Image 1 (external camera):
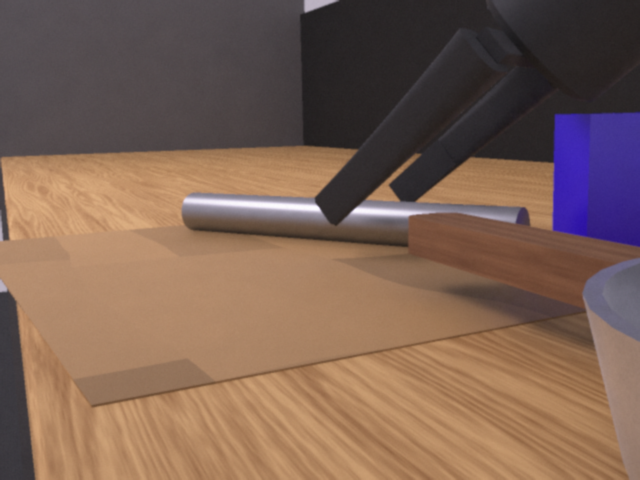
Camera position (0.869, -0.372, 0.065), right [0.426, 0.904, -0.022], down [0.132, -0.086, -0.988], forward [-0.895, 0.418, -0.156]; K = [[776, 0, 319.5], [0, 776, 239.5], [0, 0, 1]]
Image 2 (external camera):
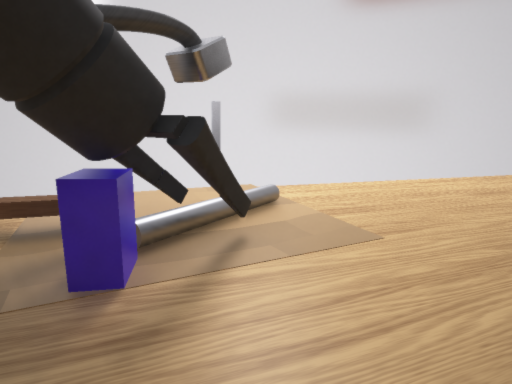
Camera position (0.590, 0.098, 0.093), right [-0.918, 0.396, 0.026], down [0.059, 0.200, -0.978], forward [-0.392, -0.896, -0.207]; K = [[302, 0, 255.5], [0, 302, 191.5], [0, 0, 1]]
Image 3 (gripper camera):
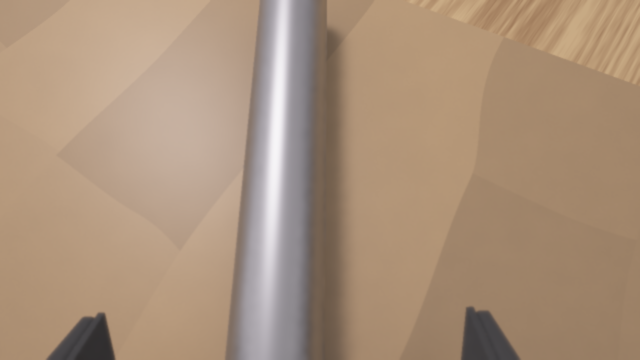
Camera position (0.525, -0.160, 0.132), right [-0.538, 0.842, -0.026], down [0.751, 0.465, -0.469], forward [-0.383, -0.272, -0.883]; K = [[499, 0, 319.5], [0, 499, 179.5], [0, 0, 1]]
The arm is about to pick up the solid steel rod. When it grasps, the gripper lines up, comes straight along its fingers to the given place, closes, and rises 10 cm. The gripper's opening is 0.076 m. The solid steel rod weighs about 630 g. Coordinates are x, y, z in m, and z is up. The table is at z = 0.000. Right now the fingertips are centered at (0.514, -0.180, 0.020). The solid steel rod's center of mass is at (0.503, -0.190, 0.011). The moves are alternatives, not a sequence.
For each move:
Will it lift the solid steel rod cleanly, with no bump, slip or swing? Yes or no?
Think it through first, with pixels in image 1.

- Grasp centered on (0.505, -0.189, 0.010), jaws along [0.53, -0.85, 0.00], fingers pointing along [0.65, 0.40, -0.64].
Open fingertips: (300, 231) and (375, 213)
Their height above the table: 0.010 m
Way in: clear.
The fingers overlap it by 0.029 m from their tips.
Width at the pads: 0.022 m
Once gripped, the pads press on it head-on.
Weight: about 630 g
Center of mass: (336, 220)
The pads can hold that.
Answer: Yes

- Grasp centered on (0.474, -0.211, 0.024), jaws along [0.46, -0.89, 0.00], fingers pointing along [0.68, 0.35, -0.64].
Open fingertips: (231, 200) and (321, 188)
Their height above the table: 0.024 m
Way in: clear.
The fingers overlap it by 0.007 m from their tips.
They meet a corner or a slope.
That's too steep for friction to hold.
Answer: No

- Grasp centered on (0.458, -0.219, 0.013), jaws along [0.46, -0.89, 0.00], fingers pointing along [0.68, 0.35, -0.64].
Open fingertips: (209, 220) and (299, 205)
Their height above the table: 0.013 m
Way in: clear.
The fingers overlap it by 0.025 m from their tips.
Width at the pads: 0.023 m
Once gripped, the pads press on it about 5° from head-on.
Weight: about 630 g
Center of mass: (336, 220)
That's more twist than the pads can resist.
Answer: No

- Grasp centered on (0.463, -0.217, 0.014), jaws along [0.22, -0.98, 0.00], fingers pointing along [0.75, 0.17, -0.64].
Open fingertips: (203, 217) and (316, 204)
Their height above the table: 0.014 m
Way in: clear.
The fingers overlap it by 0.023 m from their tips.
Width at the pads: 0.026 m
Once gripped, the pads press on it about 25° from head-on.
Weight: about 630 g
Center of mass: (336, 220)
That's more twist than the pads can resist.
Answer: No

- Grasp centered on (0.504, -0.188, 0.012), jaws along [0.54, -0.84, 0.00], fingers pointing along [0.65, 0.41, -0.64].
Open fingertips: (301, 228) and (375, 211)
Their height above the table: 0.012 m
Way in: clear.
The fingers overlap it by 0.026 m from their tips.
Width at the pads: 0.022 m
Once gripped, the pads press on it head-on.
Weight: about 630 g
Center of mass: (336, 220)
The pads can hold that.
Answer: Yes
